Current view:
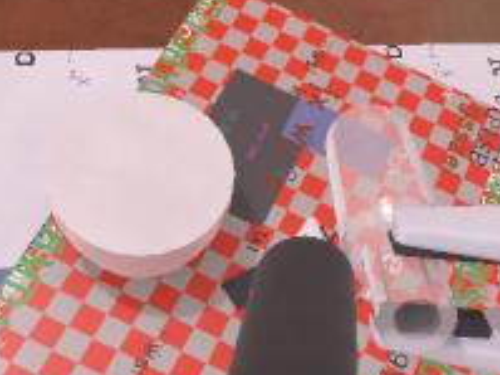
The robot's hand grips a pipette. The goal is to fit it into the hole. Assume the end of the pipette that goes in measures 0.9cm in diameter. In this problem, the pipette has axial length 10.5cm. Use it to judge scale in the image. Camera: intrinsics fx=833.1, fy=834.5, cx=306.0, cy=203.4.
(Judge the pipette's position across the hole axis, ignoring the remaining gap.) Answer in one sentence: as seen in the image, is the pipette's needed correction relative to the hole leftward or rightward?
Its needed correction is rightward.
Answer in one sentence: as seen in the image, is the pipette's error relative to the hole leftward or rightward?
Its error is leftward.
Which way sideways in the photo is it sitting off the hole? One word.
left
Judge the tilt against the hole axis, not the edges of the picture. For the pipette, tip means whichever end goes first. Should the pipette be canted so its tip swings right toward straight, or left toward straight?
Left
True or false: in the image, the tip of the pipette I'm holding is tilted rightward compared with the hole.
True
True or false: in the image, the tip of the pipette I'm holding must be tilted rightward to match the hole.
False
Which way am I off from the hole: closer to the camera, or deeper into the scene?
Closer to the camera.
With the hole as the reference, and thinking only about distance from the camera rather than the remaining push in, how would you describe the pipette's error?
Closer to the camera than the target
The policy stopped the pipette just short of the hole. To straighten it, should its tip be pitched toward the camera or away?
Its tip should be pitched toward the camera.
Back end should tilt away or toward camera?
away
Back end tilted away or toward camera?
toward
